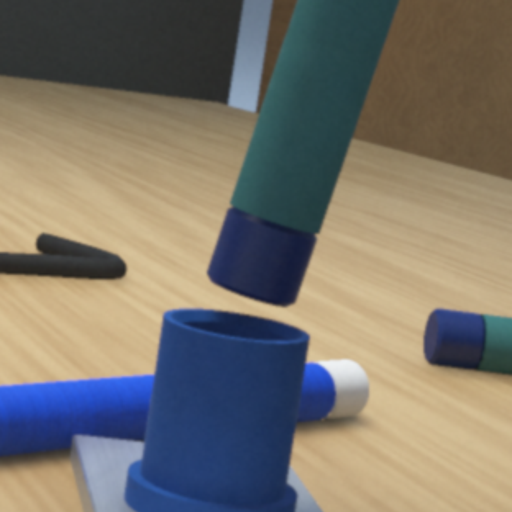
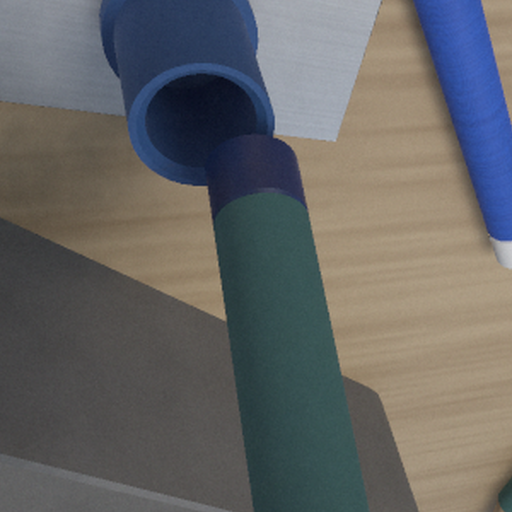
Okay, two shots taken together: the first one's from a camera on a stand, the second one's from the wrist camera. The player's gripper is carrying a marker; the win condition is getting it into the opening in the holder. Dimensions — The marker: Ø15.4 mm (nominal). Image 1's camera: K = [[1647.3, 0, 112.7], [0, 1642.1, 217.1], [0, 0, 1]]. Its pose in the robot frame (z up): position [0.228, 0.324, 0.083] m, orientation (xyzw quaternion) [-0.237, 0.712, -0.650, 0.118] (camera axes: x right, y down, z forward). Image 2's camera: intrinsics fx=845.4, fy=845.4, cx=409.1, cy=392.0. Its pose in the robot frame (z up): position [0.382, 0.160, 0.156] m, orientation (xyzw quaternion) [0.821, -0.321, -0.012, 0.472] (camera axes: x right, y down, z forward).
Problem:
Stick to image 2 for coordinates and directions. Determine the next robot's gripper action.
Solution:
Swing the marker's rear end 4.4° right and 9.0° toward the camera, pivoting on its leading end. Move the marker 6.1 mm left and 5.7 mm toward the camera. Then slide it straight in.
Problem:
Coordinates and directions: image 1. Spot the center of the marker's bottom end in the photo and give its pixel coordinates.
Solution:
(249,293)
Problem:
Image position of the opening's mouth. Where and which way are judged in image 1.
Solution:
(236,325)
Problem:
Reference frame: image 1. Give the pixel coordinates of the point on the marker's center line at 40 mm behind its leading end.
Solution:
(328,60)
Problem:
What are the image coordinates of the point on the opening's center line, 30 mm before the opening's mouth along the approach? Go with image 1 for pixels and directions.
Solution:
(265,139)
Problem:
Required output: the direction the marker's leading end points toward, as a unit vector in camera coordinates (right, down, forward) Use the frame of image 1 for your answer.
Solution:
[-0.31, 0.94, 0.11]
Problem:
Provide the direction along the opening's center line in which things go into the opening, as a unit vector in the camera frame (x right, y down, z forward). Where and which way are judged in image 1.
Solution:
[-0.14, 0.98, 0.13]
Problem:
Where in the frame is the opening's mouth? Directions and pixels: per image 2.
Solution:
(203,128)
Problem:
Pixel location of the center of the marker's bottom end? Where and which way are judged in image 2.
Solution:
(251,163)
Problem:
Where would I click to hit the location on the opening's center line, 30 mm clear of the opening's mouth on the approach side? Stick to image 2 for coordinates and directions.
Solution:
(234,255)
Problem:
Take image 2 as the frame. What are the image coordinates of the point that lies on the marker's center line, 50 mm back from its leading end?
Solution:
(297,430)
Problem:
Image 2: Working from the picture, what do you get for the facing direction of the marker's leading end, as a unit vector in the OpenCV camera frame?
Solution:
[-0.21, -0.88, 0.43]
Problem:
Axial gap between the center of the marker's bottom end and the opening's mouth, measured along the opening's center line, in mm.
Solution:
4.1 mm
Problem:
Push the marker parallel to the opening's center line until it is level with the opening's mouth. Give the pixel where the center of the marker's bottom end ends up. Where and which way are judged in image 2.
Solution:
(247,148)
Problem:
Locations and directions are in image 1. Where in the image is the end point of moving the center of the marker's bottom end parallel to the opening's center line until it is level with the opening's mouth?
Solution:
(245,317)
